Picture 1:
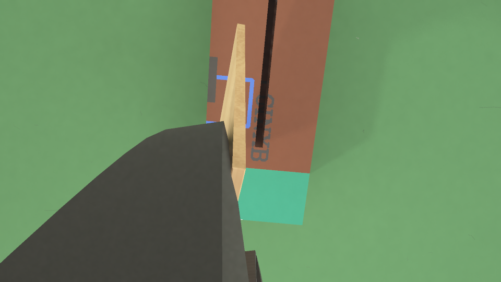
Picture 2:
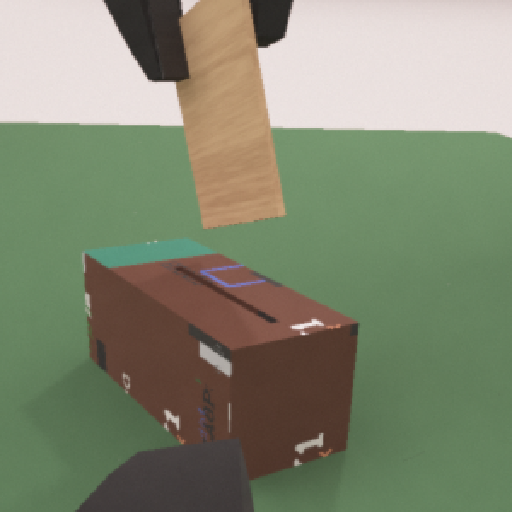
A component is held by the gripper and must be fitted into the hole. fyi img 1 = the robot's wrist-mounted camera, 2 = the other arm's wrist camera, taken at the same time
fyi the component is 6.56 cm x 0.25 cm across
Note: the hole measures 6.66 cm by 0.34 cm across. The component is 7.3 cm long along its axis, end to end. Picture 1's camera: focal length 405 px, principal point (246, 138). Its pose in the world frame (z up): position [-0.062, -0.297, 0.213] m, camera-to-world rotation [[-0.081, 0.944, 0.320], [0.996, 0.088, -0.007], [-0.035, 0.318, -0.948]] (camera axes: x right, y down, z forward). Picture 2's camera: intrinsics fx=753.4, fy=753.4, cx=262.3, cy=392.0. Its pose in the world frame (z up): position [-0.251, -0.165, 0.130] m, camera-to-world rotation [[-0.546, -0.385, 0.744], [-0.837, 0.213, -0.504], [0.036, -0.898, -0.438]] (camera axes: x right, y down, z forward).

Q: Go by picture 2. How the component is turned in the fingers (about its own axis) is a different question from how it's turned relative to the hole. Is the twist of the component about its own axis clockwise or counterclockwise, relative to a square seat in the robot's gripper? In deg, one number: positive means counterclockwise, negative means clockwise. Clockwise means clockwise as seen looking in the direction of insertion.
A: -20

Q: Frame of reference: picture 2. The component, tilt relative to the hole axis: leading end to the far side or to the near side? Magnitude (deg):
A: Near side, 13 degrees

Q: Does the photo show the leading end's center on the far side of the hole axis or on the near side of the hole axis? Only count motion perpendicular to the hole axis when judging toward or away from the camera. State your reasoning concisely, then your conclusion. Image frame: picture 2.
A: Leading end at (240, 223), hole at (221, 292)
Gap along the axis ≈ 19.9 mm
Pushed straight in, it lands at (239, 277)
Its miss has a component of 15.2 px to the far side
Scale that way ≈ 0.87 px/mm
Offset = 15.2 / 0.87 = 17.5 mm
Answer: Far side

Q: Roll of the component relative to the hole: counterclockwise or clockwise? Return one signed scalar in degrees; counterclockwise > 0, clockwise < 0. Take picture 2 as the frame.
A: -6

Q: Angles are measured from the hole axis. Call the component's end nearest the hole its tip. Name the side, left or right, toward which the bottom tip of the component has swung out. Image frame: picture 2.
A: right

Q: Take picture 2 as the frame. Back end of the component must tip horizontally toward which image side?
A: Right

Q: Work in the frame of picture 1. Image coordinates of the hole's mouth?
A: (266, 71)

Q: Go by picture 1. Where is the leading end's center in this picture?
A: (225, 108)

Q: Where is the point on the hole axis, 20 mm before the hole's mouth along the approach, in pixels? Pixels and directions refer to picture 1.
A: (266, 80)

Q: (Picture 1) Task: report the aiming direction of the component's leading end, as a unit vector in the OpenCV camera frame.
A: [-0.01, -0.59, 0.81]

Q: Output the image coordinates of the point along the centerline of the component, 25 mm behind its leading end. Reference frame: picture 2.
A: (227, 151)

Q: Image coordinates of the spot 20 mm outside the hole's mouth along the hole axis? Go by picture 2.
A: (222, 234)

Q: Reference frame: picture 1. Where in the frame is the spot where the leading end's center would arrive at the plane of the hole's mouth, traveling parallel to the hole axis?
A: (229, 96)

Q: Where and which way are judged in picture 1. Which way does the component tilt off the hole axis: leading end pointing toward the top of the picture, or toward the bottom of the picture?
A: Up
